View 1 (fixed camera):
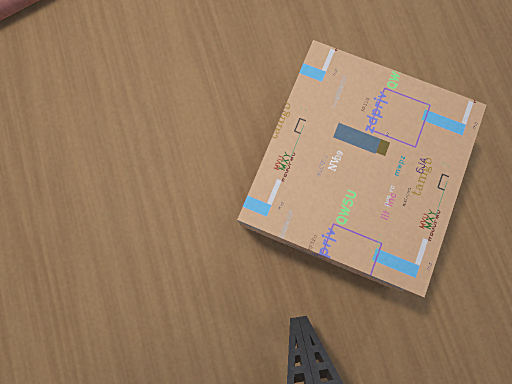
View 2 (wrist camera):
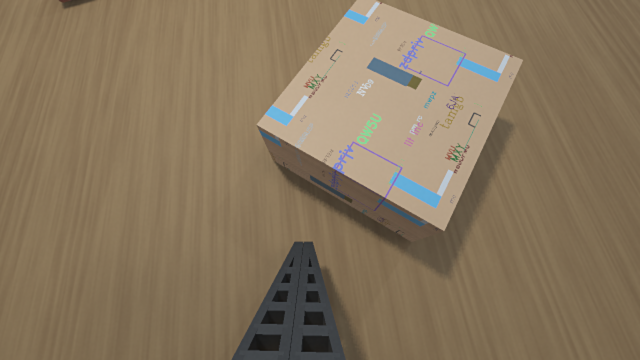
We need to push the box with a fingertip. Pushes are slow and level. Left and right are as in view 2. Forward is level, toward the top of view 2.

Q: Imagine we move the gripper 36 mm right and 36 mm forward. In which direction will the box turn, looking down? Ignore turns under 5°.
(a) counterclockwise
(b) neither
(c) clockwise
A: a
